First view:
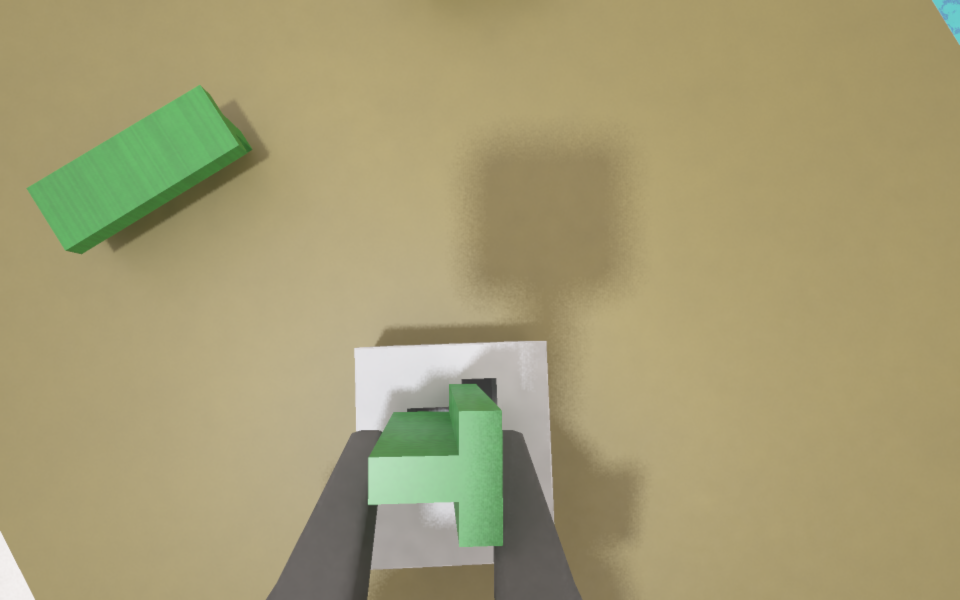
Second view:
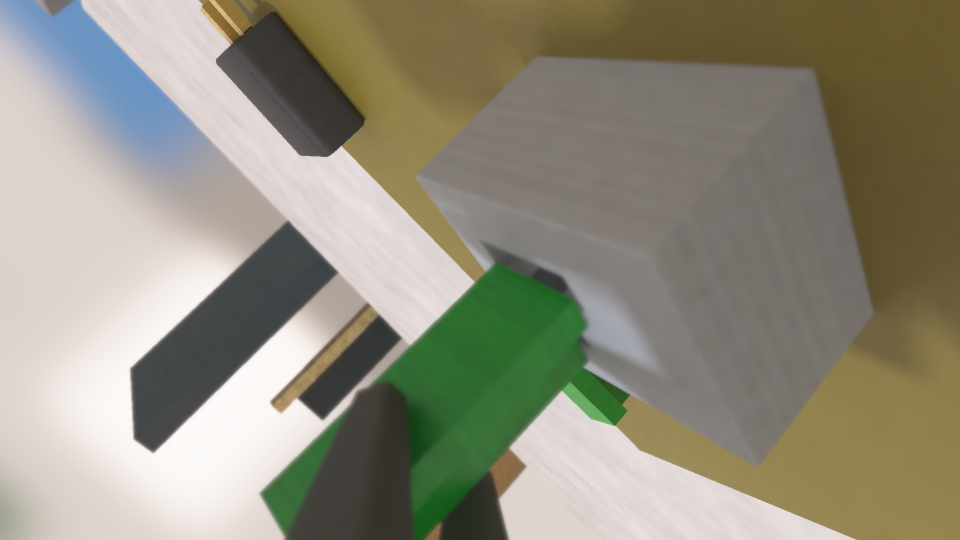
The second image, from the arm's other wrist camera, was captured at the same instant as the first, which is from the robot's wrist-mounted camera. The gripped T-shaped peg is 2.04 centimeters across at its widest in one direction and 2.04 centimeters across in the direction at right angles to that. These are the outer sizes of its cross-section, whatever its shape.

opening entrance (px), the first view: (453, 425)
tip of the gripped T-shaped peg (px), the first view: (434, 425)
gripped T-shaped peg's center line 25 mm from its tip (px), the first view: (435, 444)
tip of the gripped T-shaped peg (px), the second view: (555, 318)
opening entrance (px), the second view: (547, 299)
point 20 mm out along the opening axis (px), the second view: (468, 386)
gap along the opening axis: 0.6 mm
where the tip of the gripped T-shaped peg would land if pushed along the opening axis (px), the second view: (557, 315)
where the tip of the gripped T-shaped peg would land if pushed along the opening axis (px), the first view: (434, 425)
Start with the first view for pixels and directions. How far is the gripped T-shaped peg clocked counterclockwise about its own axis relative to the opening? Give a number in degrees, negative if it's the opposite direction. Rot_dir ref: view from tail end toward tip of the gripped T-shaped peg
-2
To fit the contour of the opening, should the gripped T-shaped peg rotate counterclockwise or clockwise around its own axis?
counterclockwise
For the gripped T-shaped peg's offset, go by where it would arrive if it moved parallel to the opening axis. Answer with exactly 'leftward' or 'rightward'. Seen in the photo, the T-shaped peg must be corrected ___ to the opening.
rightward
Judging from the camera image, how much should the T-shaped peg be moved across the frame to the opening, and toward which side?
4.5 mm toward the right
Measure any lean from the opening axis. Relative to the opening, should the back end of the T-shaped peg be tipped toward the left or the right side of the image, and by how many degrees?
Toward the left side, 3 degrees
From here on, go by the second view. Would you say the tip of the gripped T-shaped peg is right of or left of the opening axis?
right
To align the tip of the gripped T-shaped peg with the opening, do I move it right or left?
left
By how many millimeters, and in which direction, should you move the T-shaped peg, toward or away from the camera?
3.2 mm toward the camera
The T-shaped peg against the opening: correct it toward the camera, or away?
toward the camera
